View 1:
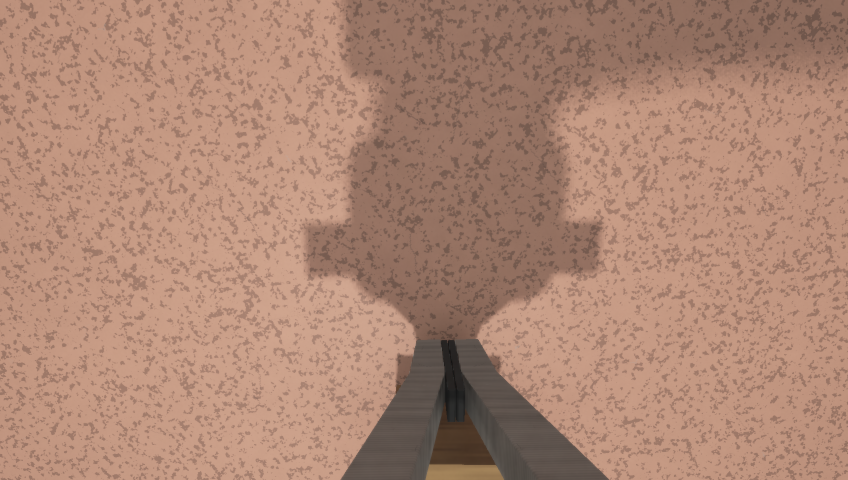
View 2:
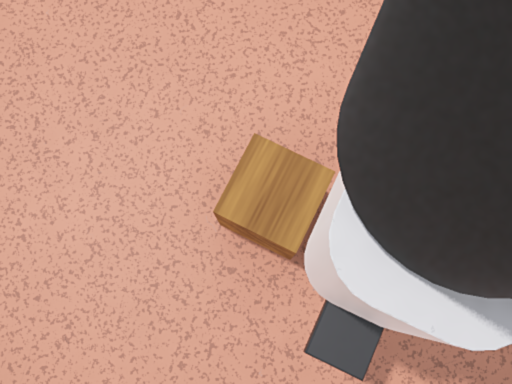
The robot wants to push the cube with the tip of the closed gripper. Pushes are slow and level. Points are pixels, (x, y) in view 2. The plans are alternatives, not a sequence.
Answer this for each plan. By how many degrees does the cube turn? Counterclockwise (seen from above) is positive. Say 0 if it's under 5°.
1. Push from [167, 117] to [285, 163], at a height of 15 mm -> -19
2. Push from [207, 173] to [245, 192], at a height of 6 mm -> 0
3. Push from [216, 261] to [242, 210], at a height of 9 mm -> -29
